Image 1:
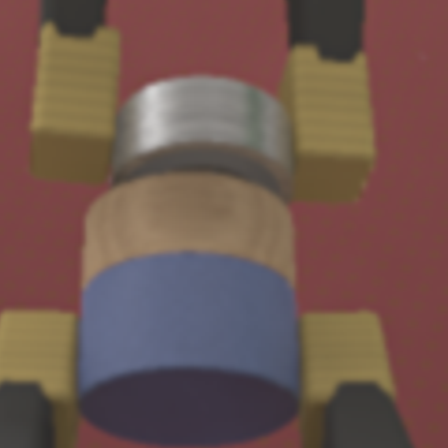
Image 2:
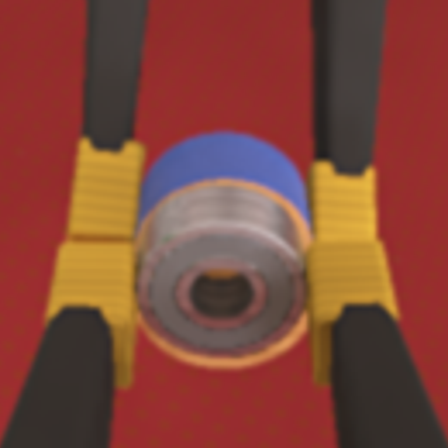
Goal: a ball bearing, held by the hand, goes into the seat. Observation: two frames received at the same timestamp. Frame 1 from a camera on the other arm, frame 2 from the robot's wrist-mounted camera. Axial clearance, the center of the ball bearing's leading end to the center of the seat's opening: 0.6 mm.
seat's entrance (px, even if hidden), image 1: (189, 227)
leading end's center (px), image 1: (202, 192)
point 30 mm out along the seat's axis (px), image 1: (189, 32)
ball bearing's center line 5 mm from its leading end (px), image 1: (202, 156)
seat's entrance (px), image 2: (225, 296)
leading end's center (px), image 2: (221, 253)
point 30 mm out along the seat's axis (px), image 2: (230, 445)
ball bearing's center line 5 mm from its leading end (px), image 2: (221, 275)
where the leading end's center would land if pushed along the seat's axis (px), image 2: (220, 250)
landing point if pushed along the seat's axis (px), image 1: (202, 196)

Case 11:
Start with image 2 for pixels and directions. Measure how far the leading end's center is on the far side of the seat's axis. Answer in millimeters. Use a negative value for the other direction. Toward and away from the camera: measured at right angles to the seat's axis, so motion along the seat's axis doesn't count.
-7.4

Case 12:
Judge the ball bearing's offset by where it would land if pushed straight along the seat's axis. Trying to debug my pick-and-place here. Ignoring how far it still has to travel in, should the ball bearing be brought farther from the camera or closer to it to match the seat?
Farther

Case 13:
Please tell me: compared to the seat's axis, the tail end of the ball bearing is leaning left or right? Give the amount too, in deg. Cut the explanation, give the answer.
0°

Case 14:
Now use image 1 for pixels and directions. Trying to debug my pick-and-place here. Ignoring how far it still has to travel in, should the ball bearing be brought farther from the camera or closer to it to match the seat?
Farther

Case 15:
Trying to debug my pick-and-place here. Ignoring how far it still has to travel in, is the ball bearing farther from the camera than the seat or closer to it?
Closer
